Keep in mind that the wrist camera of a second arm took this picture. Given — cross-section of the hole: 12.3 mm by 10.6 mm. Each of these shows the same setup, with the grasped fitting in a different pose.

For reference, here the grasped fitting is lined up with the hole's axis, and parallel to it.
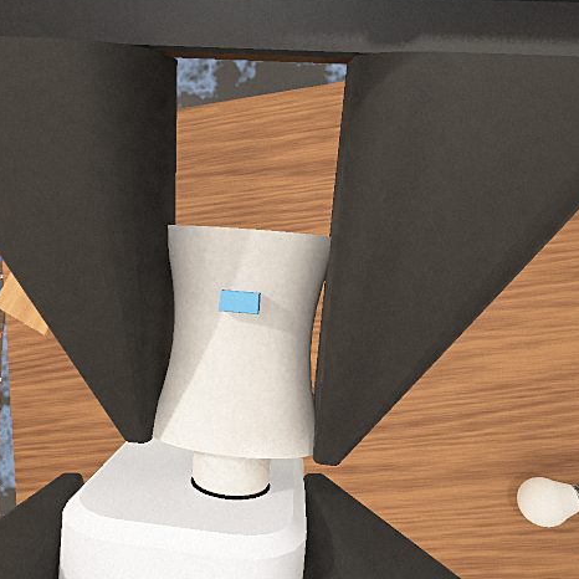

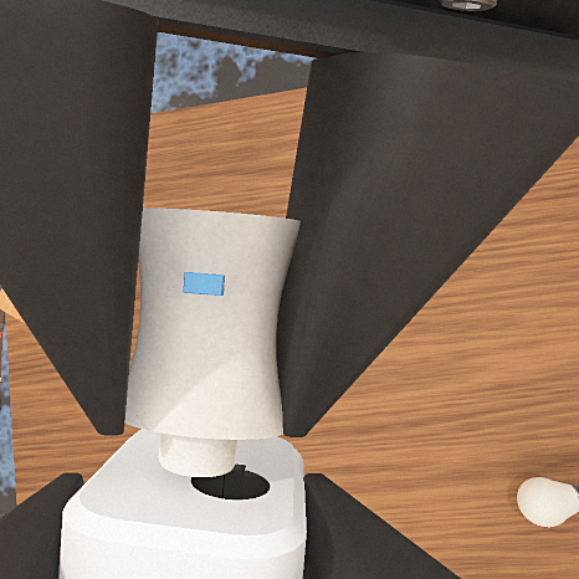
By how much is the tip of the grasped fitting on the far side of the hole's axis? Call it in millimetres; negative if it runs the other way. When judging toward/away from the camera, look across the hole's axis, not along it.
0

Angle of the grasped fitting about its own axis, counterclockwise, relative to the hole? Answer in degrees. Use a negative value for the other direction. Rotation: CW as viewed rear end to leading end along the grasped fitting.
2

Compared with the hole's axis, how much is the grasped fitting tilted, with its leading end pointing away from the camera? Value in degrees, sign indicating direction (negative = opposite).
0
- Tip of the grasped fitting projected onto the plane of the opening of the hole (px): (195, 478)

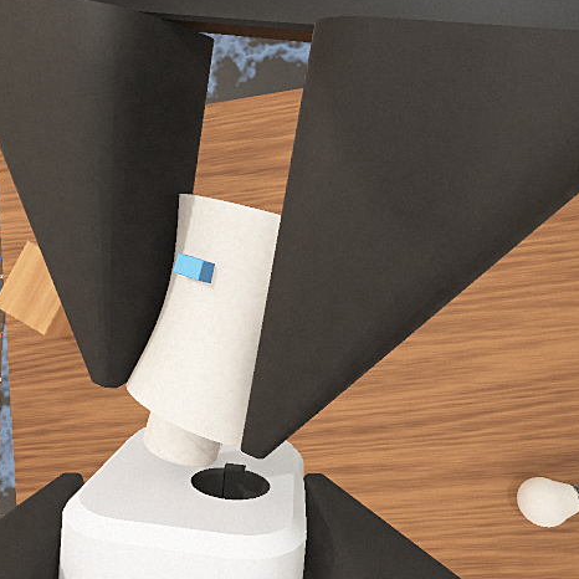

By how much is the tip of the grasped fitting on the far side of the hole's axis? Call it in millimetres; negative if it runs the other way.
1

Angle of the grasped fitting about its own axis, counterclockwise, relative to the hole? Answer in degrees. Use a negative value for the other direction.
-36

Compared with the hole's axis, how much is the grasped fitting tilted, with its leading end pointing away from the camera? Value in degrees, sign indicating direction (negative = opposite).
2
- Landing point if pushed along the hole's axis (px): (177, 476)

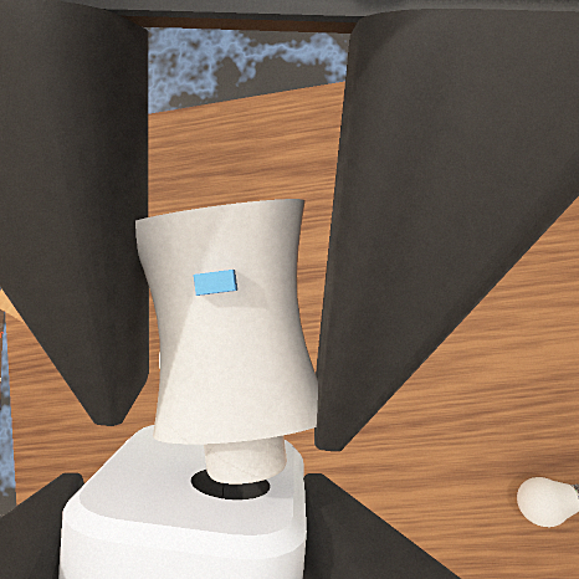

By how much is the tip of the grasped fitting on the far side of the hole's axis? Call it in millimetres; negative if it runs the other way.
-3

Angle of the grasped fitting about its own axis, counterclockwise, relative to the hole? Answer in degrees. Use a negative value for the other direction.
0

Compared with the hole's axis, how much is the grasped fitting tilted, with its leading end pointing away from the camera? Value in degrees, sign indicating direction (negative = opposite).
-1
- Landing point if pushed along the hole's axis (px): (245, 491)

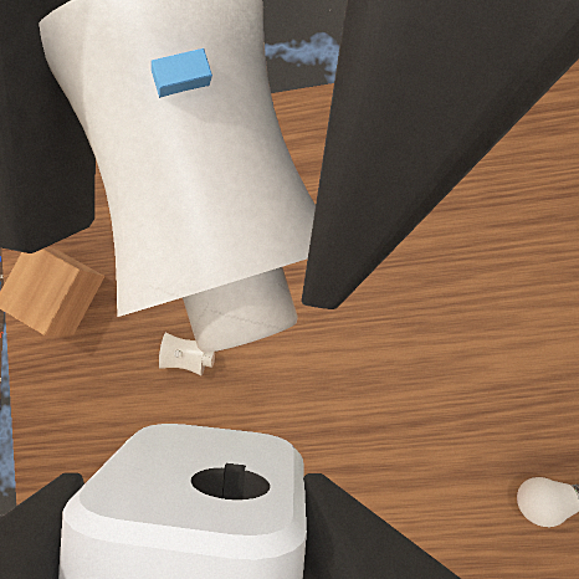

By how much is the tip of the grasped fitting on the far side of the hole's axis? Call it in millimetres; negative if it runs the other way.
-18

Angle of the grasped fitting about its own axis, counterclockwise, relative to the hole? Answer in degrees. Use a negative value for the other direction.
16

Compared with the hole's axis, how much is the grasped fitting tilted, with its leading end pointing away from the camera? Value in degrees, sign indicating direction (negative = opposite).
-1
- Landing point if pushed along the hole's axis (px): (231, 555)

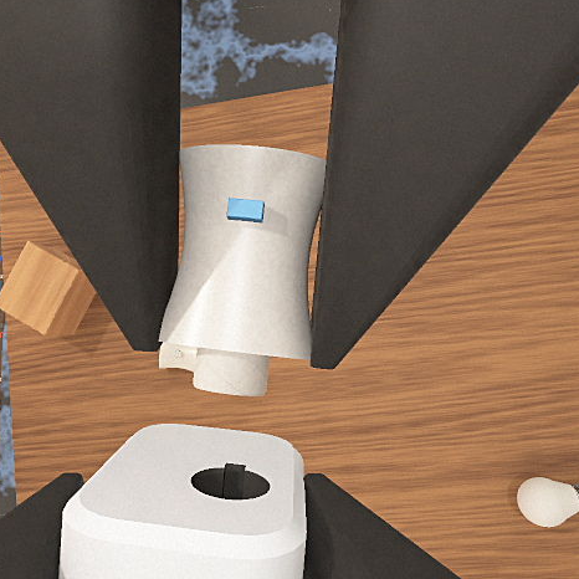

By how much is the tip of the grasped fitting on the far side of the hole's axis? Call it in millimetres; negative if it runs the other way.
4

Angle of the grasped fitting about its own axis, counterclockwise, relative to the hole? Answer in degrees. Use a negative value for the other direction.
0

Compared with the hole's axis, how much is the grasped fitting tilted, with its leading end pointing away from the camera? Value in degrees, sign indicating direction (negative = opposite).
-7
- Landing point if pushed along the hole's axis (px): (222, 470)

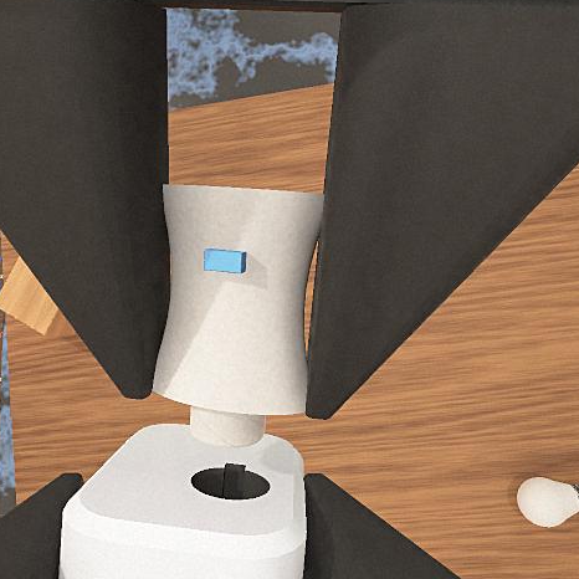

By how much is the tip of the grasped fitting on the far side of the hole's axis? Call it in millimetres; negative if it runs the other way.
3

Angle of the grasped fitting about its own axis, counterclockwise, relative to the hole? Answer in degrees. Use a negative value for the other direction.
-9

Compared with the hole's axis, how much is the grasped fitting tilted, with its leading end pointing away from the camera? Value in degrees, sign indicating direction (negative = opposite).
6
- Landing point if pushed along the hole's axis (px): (223, 474)

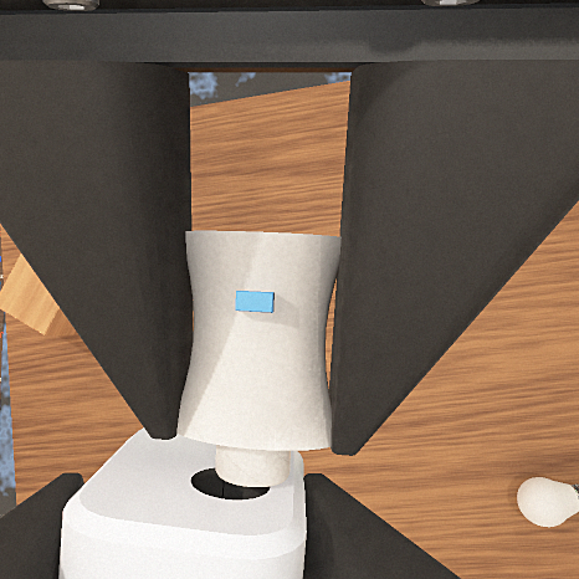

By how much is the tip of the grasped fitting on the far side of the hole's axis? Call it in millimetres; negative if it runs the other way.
3

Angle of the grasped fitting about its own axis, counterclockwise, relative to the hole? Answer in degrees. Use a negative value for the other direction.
-2

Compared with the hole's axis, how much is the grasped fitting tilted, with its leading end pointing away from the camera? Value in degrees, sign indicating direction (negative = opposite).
0
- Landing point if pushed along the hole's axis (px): (252, 475)
